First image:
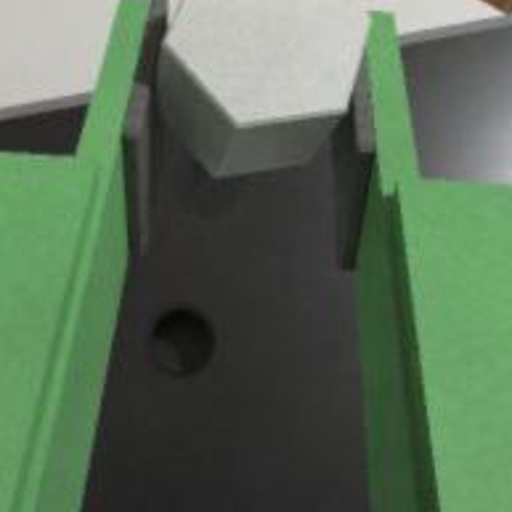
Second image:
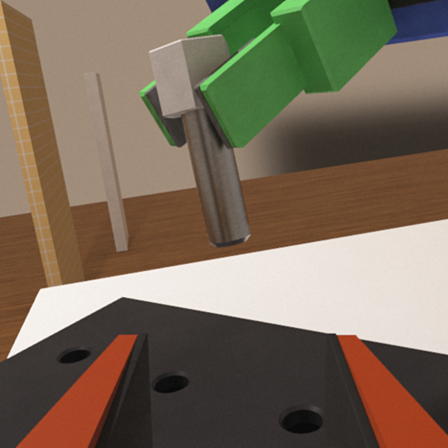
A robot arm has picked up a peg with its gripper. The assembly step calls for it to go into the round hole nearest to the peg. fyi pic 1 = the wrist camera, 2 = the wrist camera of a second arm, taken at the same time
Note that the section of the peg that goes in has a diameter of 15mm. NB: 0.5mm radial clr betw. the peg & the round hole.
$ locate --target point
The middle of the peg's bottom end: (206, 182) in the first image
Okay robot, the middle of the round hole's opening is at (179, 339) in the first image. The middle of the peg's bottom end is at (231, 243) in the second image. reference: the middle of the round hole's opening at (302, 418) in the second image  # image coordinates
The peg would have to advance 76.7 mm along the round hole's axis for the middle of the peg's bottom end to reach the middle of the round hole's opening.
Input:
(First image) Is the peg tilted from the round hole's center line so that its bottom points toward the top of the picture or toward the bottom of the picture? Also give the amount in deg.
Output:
1° up
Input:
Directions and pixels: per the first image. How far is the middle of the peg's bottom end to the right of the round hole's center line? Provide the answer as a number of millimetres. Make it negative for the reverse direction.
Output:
8.3
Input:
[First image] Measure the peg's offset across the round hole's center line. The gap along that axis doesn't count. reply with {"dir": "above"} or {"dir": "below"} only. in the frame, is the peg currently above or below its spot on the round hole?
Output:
{"dir": "above"}
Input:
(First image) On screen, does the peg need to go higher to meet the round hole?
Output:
No
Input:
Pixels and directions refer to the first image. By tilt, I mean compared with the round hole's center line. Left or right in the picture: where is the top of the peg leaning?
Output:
Right
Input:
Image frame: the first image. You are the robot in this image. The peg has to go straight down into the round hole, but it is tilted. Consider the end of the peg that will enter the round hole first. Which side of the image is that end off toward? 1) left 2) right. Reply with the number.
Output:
1
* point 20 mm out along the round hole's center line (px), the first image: (175, 326)
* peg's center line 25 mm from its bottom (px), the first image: (224, 139)
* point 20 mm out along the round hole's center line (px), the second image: (297, 373)
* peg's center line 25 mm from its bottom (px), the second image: (215, 172)
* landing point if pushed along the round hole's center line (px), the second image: (255, 434)
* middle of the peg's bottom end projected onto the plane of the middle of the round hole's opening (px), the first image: (212, 270)
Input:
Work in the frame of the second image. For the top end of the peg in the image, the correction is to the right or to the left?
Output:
right
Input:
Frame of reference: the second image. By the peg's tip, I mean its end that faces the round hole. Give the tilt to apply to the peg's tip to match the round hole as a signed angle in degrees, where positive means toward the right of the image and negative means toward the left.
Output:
-5°
